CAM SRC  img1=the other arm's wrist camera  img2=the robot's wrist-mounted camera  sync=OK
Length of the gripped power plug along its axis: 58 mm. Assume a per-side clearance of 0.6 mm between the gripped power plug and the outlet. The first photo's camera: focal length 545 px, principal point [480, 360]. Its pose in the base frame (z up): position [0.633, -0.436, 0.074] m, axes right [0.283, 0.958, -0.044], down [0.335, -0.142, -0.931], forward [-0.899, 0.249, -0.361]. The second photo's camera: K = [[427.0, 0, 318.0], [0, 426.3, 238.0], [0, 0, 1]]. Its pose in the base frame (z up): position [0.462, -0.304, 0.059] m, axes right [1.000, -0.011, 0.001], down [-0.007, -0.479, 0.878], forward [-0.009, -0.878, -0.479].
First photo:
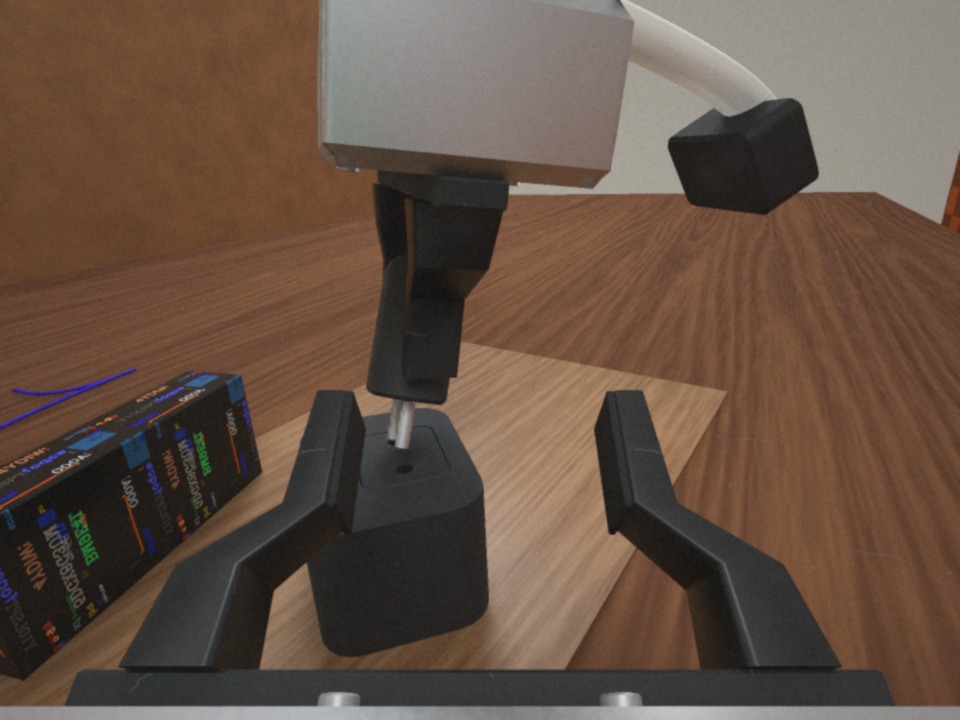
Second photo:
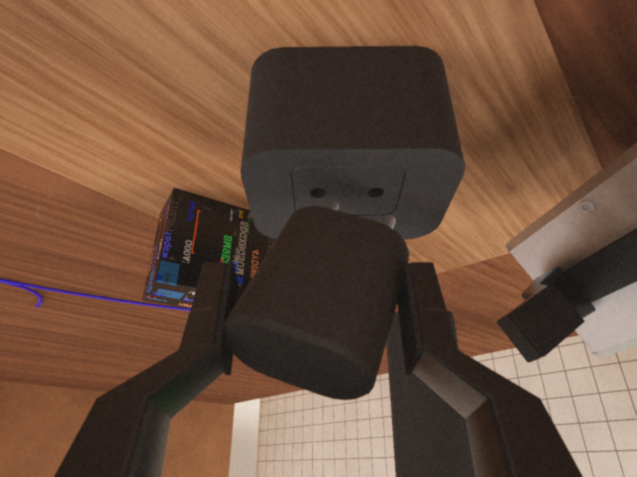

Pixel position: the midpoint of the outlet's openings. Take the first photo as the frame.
[400, 454]

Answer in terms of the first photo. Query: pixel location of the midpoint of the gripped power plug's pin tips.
[396, 444]

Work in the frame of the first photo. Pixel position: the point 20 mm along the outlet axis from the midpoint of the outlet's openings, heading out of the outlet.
[394, 401]

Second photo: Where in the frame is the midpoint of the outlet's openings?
[346, 193]

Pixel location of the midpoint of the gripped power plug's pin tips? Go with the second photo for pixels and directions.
[360, 211]

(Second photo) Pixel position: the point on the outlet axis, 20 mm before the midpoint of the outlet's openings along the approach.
[348, 246]

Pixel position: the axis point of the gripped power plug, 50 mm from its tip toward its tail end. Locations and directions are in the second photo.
[306, 334]

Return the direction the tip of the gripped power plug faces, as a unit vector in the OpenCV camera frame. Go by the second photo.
[0.33, -0.65, 0.69]

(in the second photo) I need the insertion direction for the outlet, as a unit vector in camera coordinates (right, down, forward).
[0.00, -0.88, 0.48]

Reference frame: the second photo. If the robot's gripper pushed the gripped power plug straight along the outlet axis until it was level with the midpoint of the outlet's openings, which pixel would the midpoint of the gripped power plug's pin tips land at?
[359, 194]

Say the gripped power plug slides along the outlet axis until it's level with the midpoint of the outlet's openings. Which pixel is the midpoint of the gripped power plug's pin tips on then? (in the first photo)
[398, 461]

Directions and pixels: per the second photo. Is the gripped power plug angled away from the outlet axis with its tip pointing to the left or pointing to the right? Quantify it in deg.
Right, 18°

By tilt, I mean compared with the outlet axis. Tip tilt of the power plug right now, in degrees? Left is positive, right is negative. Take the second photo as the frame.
-18°

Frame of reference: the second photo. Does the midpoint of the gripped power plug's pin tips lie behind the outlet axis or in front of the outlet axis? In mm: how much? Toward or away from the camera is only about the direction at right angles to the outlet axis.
Behind, 1.5 mm

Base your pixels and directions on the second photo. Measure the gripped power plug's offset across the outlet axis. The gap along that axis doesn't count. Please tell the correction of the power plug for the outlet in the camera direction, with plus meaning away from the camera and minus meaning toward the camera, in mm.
-1.5 mm

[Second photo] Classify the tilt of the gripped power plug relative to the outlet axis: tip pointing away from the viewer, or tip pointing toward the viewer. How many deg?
Away, 20°

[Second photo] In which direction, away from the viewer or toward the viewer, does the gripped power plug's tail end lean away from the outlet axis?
Toward

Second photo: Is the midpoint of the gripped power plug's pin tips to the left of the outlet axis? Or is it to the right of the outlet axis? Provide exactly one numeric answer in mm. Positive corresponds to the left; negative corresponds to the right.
-4.2

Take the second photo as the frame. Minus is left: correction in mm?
-4.2 mm

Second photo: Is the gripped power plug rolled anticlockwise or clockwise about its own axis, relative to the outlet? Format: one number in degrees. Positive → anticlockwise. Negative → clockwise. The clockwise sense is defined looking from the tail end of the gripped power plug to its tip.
-1

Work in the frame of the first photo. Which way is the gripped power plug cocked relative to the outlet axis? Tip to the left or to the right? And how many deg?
Left, 15°

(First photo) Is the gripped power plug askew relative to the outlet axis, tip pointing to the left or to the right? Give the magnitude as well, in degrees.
Left, 15°
